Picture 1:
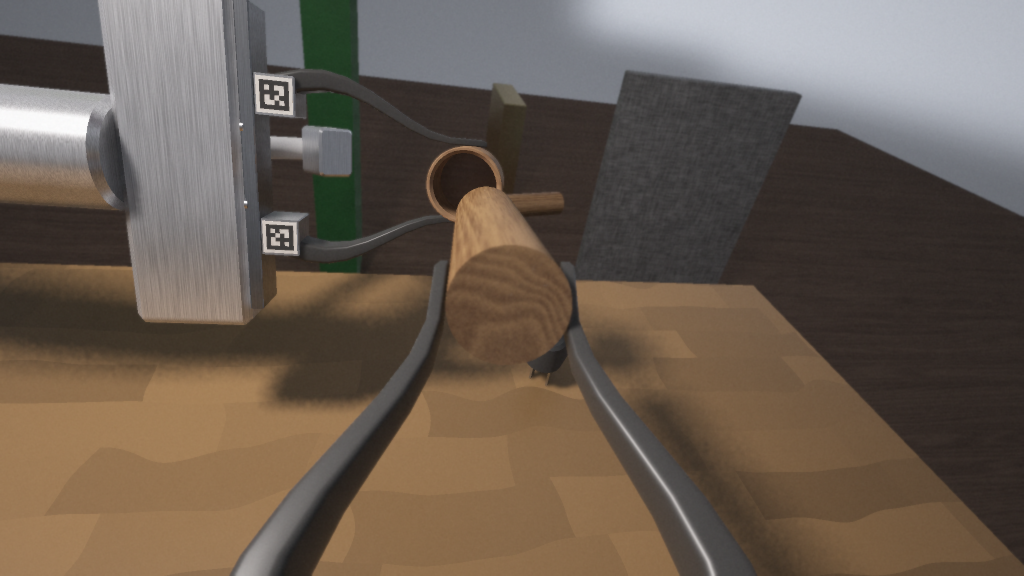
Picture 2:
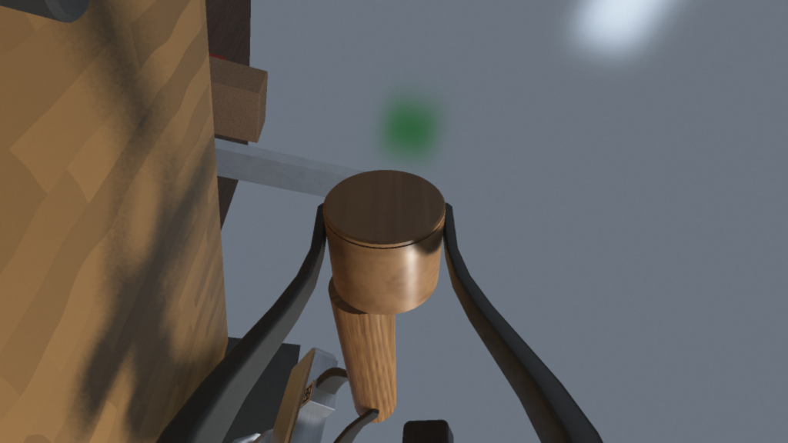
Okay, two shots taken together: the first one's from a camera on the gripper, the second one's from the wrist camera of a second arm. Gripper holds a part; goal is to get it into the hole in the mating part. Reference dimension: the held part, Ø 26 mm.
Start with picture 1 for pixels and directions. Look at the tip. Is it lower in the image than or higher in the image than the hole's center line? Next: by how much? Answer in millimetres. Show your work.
Tip at (486, 217), hole at (464, 186)
Gap along the axis ≈ 20.4 mm
Pushed straight in, it lands at (488, 210)
Its miss has a component of 24.2 px toward the bottom of the picture
Scale that way ≈ 2.17 px/mm
Offset = 24.2 / 2.17 = 11.2 mm
Final answer: 11.2 mm lower

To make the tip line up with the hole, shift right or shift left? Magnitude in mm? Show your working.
Tip at (486, 217), hole at (464, 186)
Gap along the axis ≈ 20.4 mm
Pushed straight in, it lands at (488, 210)
Its miss has a component of 24.0 px right
Scale that way ≈ 2.15 px/mm
Offset = 24.0 / 2.15 = 11.2 mm
Final answer: 11.2 mm left

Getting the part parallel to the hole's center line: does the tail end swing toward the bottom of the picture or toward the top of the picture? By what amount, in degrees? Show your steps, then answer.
Tip at (486, 217)
50 mm back along its center line: (492, 240)
If it were straight, that would be at (477, 240)
The difference has a component of 0.3 px toward the top of the picture
At about 2.94 px/mm, that's 0.3 / 2.94 = 0.1 mm
Its tail end leans asin(0.1 / 50) = 0° that way
Final answer: 0 deg

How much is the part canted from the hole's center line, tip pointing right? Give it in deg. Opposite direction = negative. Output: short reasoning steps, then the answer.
Tip at (486, 217)
50 mm back along its center line: (492, 240)
If it were straight, that would be at (477, 240)
The difference has a component of 14.7 px right
At about 2.99 px/mm, that's 14.7 / 2.99 = 4.9 mm
Its tail end leans asin(4.9 / 50) = 6° that way, so its tip points left
Final answer: -6
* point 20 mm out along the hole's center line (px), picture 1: (459, 190)
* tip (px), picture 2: (361, 285)
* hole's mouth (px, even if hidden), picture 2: (385, 272)
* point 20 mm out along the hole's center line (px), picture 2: (386, 310)
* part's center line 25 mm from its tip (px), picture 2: (365, 318)
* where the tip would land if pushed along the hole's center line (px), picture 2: (358, 247)

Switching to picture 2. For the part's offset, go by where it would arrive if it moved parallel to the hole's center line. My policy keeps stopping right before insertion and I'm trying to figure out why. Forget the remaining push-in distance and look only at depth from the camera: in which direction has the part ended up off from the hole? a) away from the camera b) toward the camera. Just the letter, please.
a

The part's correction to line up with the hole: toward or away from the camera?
Toward
